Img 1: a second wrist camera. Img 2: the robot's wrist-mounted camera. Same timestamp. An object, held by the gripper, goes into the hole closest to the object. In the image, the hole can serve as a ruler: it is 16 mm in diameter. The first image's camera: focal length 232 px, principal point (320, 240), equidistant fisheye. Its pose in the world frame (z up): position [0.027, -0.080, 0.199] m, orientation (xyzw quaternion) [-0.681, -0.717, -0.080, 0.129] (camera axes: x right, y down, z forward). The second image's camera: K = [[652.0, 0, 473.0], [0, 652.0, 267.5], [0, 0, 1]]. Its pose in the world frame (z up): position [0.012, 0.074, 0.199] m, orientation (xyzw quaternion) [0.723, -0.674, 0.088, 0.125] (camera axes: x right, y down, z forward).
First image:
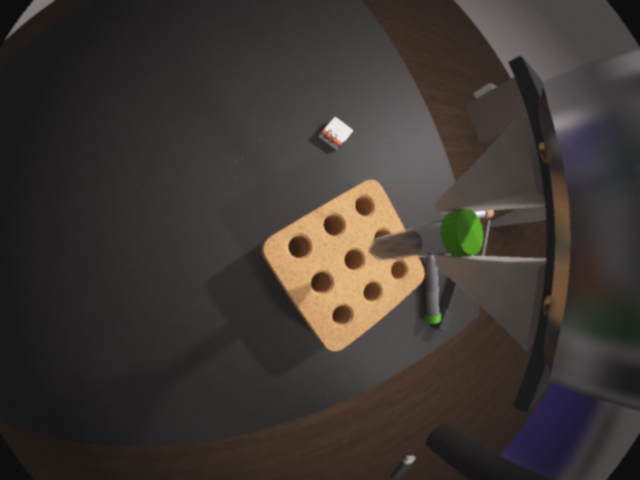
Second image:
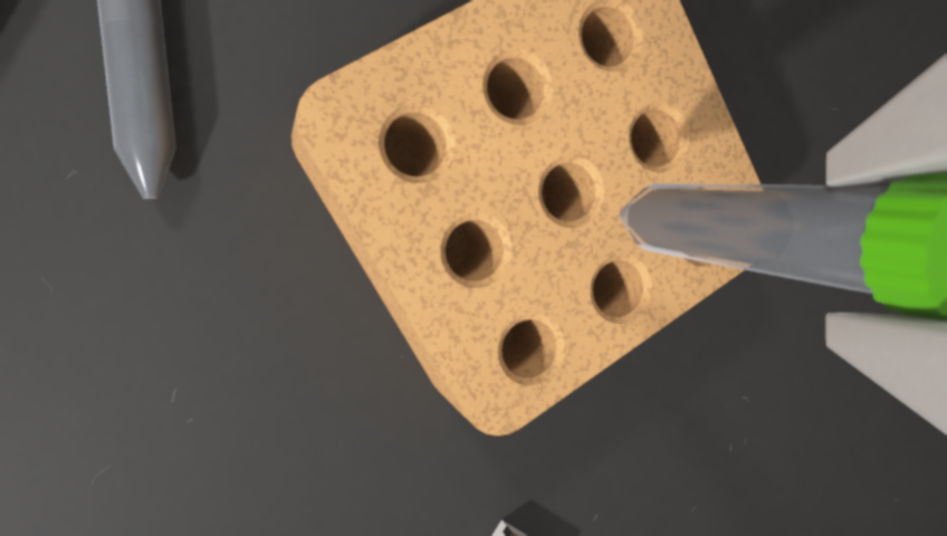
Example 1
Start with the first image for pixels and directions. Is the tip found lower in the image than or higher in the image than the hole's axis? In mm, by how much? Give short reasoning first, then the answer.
Tip at (370, 250), hole at (354, 259)
Gap along the axis ≈ 26.9 mm
Pushed straight in, it lands at (353, 251)
Its miss has a component of 8.5 px toward the top of the picture
Scale that way ≈ 1.31 px/mm
Offset = 8.5 / 1.31 = 6.5 mm
=> higher, 6.5 mm

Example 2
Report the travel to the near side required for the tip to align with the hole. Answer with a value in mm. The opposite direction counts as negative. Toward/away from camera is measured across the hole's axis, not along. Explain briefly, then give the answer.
The first image: tip at (370, 250), hole at (354, 259)
The second image: tip at (625, 214), hole at (571, 191)
Let g be the gap along the axis, d the offset away from the first image's camera, and s the offset downward in the first image
s ≈ -6.4 mm
In the first image it looks 10.4 mm out along the axis: 0.43 g + 0.9 d + 0.04 s = 10.4
In the second image it looks 11.8 mm out along the axis: 0.44 g - 0.89 d + 0.14 s = 11.8
Solving: g = 26.9 mm, d = -1.0 mm
=> -1.0

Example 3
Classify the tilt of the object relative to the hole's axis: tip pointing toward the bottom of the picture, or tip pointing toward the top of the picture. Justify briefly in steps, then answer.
Tip at (370, 250)
50 mm back along its center line: (421, 241)
If it were straight, that would be at (421, 248)
The difference has a component of 7.2 px toward the top of the picture
At about 2.12 px/mm, that's 7.2 / 2.12 = 3.4 mm
Its back end leans asin(3.4 / 50) = 4° that way, so its tip points toward the bottom of the picture
=> down

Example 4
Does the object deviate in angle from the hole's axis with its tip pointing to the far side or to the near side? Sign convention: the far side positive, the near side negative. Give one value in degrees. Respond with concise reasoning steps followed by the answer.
Tip at (370, 250)
50 mm back along its center line: (421, 241)
If it were straight, that would be at (421, 248)
The difference has a component of 0.2 px to the near side
At about 1.53 px/mm, that's 0.2 / 1.53 = 0.1 mm
Its back end leans asin(0.1 / 50) = 0° that way
=> 0
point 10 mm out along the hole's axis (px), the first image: (360, 260)
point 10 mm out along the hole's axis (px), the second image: (588, 190)
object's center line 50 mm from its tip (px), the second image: (789, 231)
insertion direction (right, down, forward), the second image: [-0.30, -0.06, 0.95]
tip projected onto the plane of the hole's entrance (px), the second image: (574, 216)
